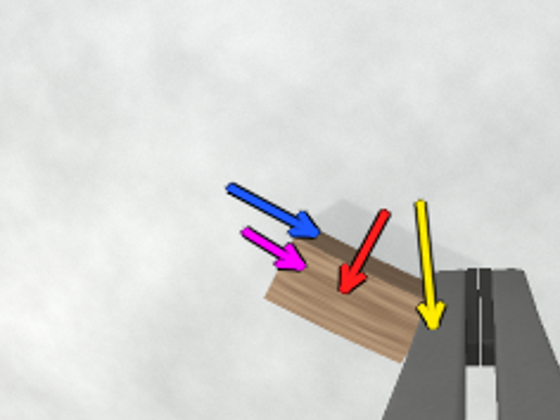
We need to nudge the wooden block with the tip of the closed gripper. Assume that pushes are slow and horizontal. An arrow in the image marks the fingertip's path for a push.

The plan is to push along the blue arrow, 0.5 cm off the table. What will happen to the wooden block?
It slides, and turns clockwise by about 10° (seen from above).
